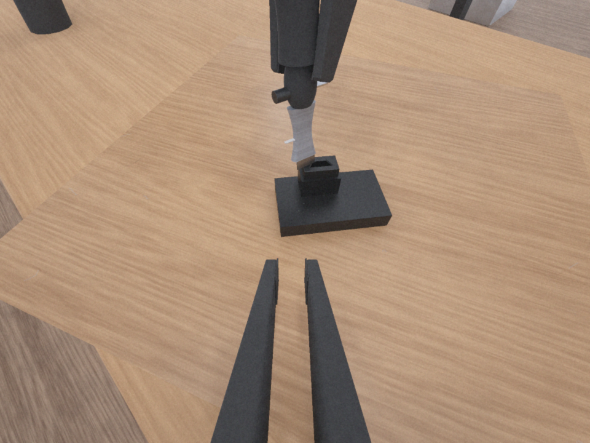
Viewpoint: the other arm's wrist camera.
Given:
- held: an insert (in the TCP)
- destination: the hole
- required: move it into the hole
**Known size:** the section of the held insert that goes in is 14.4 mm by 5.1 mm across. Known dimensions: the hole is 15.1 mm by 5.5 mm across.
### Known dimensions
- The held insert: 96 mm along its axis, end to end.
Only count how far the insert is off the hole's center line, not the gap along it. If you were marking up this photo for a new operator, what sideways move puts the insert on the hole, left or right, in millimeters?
Right, 11.2 mm
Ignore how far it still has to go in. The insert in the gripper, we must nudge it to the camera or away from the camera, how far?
Away from the camera, 4.2 mm.
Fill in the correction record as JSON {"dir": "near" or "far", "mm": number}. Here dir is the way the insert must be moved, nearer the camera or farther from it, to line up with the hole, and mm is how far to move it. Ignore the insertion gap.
{"dir": "far", "mm": 4.2}
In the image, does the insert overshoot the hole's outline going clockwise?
No.
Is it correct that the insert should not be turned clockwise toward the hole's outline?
No
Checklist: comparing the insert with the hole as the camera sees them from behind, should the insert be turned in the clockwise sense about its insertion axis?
Yes
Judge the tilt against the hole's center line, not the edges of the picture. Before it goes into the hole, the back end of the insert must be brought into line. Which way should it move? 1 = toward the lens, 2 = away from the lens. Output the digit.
1
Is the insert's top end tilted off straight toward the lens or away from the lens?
Away from the lens, 8 degrees.
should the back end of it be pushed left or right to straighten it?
right
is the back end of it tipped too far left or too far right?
left
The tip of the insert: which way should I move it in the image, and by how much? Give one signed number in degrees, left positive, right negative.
5°
